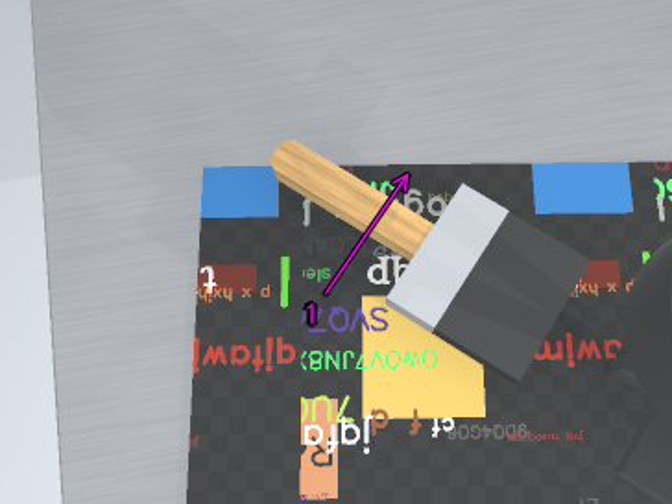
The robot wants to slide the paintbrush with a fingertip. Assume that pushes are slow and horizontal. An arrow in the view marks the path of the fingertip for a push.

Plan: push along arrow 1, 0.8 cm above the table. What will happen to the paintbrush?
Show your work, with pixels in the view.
The push goes from (325, 293) to (407, 175).
In the view, it goes mostly up.
The center of mass is at (444, 256).
The push's line passes left of the center of mass.
Pushing up, left of the center of mass, turns it clockwise.
Answer: It slides, and turns clockwise by about 30° (seen from above).
